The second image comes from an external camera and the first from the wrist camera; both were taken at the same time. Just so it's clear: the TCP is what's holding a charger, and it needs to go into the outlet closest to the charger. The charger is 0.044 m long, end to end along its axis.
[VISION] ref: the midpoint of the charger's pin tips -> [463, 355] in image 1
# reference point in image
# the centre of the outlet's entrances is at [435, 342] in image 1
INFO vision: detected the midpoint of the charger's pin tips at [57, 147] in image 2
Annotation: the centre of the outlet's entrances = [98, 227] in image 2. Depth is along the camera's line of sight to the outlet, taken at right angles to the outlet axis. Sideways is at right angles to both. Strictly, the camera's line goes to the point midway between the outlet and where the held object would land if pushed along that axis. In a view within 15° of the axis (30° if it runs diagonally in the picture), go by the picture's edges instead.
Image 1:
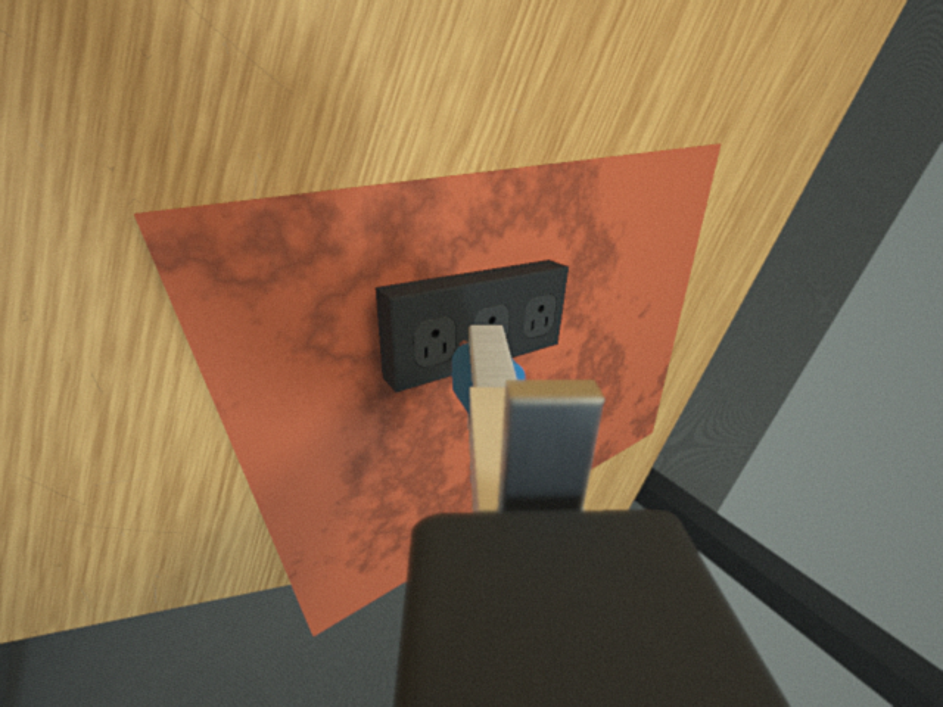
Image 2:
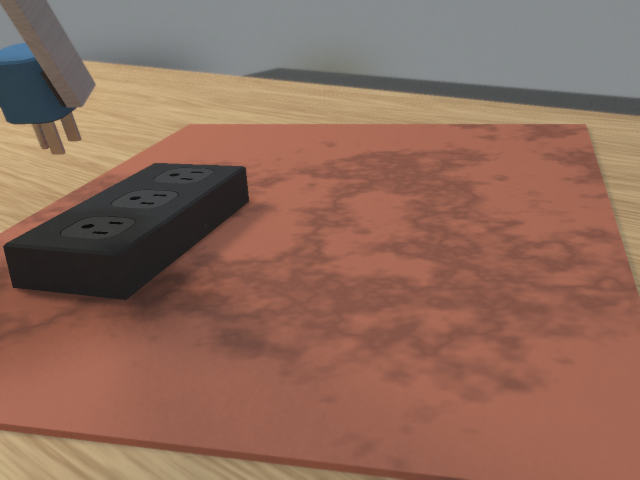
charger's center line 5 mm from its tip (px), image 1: [467, 359]
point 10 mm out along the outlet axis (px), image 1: [443, 349]
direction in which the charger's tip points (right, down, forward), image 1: [-0.36, -0.41, 0.84]
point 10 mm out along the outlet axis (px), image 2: [94, 206]
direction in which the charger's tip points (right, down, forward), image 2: [0.16, 0.83, 0.54]
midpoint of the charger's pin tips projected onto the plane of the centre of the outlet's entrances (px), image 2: [73, 229]
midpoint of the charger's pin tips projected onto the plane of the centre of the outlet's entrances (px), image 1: [428, 328]

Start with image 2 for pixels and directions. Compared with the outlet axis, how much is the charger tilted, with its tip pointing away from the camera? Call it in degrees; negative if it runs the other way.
8

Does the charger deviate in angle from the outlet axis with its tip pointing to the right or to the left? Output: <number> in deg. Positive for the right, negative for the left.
9

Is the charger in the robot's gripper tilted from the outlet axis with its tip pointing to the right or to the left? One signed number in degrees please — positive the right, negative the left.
9

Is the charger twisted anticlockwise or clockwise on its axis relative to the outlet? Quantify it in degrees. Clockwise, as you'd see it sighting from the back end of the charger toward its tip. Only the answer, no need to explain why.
0°

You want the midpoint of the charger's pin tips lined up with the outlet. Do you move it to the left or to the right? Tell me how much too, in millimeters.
11 mm right

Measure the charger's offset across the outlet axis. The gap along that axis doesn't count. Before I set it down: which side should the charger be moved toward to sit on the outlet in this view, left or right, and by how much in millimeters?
Right, 11 millimeters

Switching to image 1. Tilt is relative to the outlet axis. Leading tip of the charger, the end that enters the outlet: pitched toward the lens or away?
Away
